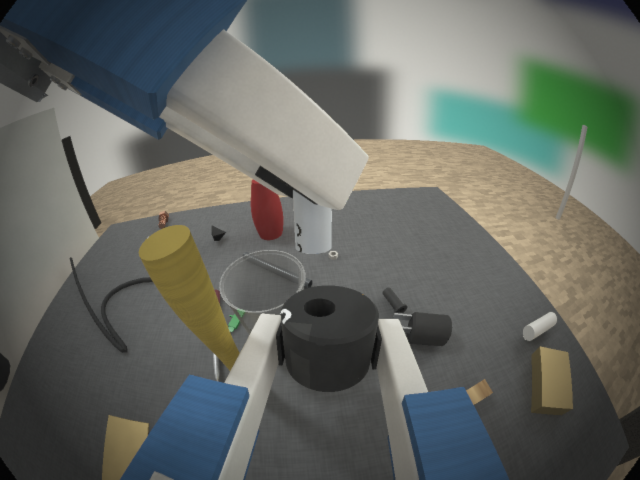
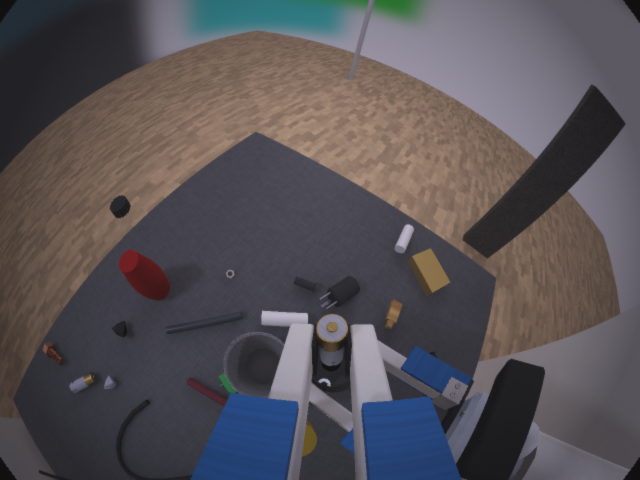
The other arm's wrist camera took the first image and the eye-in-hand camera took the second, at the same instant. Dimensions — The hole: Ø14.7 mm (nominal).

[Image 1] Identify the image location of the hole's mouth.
x=319, y=307
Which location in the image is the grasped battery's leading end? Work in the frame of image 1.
x=313, y=247
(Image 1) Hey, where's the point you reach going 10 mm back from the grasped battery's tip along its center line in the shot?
x=313, y=223
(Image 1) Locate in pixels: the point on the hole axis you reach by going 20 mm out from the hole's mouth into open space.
x=320, y=268
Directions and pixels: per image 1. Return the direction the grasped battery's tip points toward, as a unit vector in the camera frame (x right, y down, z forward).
[0.01, 0.94, 0.34]
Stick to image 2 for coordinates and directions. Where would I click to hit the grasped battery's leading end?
x=331, y=355
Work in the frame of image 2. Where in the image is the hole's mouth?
x=331, y=362
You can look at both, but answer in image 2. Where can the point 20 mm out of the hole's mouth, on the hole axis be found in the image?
x=331, y=354
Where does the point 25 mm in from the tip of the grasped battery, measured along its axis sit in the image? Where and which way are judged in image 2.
x=331, y=344
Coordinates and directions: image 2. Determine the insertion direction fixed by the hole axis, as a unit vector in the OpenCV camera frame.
[0.04, 0.69, 0.72]
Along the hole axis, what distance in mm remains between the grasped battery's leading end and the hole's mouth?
30.0 mm
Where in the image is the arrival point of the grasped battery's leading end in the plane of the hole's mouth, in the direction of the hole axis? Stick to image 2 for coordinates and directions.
x=331, y=366
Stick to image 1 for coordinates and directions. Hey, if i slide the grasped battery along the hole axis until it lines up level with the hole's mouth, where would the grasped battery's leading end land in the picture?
x=313, y=309
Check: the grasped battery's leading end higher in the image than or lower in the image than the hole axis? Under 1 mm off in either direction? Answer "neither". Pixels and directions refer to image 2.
lower
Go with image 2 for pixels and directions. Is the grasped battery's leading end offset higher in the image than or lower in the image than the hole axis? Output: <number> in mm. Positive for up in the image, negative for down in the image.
-3.5
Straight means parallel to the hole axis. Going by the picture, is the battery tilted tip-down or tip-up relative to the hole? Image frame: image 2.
tip-up
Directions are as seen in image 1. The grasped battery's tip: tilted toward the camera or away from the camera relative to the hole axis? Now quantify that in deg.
1° away
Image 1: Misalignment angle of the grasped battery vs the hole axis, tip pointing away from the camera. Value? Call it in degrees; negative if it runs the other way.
1
